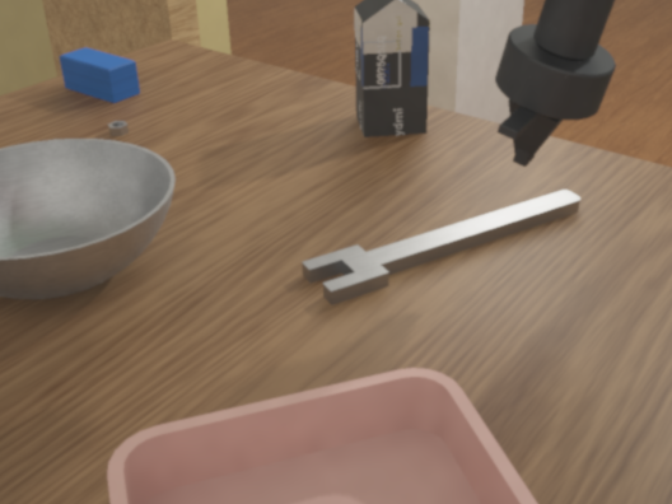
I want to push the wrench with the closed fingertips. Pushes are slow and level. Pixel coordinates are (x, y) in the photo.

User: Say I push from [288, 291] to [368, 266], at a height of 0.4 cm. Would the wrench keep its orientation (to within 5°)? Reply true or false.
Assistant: true

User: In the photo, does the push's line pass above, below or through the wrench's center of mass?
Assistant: Through it
